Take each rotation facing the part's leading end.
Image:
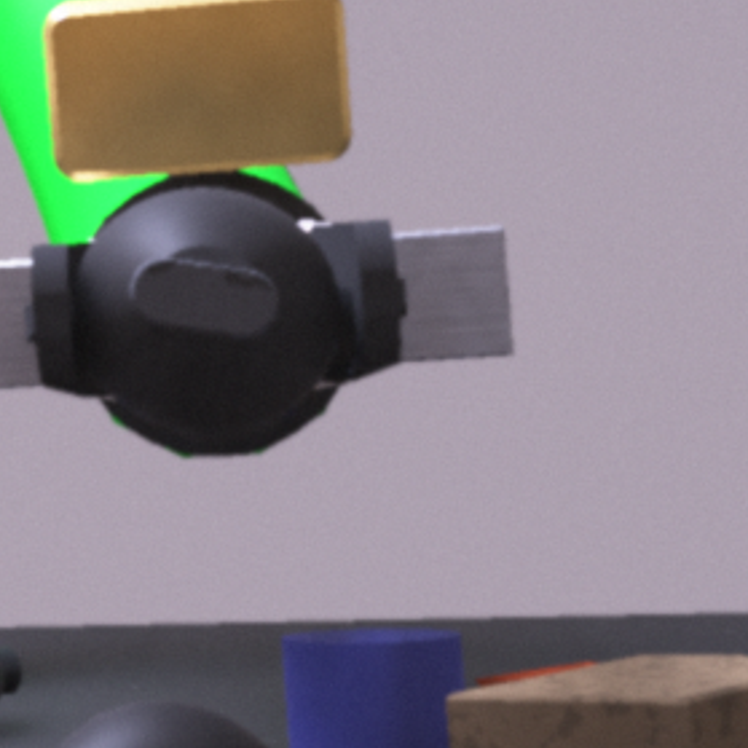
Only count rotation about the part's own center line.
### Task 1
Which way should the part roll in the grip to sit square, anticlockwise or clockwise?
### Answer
Anticlockwise
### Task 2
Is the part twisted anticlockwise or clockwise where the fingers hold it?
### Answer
Clockwise
